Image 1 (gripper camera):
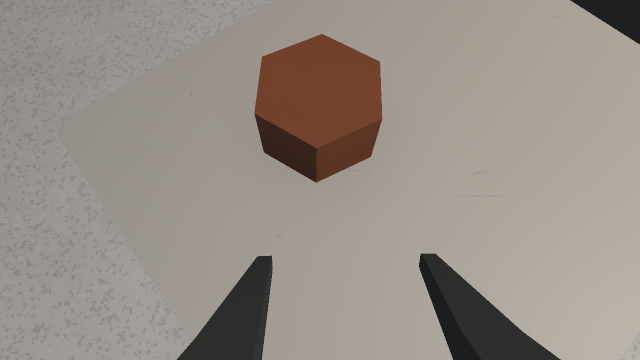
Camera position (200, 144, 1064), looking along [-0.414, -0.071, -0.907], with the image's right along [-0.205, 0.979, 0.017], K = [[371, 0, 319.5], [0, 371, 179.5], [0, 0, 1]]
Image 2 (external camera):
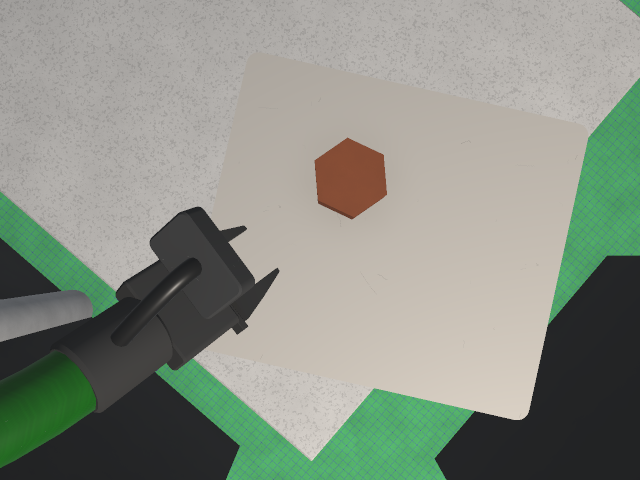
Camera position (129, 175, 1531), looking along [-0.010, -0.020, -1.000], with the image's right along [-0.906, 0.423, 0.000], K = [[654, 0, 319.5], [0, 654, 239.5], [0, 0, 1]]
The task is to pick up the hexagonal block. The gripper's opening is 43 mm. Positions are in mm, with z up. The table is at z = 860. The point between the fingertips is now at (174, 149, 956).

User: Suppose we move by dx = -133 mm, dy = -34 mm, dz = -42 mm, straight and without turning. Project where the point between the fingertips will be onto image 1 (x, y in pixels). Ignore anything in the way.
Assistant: (321, 27)

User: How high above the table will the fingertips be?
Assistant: 54 mm

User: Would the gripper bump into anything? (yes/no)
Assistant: no
